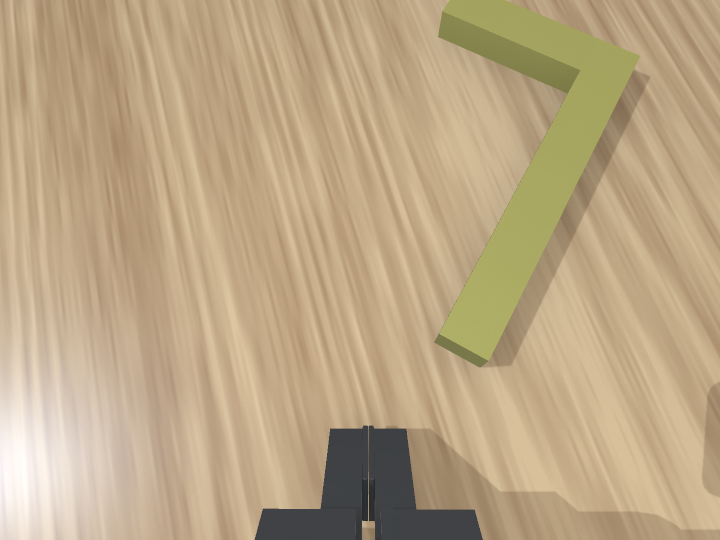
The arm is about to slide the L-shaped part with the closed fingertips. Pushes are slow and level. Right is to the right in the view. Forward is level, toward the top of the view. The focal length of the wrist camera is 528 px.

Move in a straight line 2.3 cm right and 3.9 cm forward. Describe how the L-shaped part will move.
It slides along with almost no turn.

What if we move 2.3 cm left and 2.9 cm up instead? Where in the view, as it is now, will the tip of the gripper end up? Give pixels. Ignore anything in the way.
(255, 441)

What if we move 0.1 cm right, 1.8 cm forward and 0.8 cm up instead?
(372, 369)

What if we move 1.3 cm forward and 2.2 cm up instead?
(367, 383)
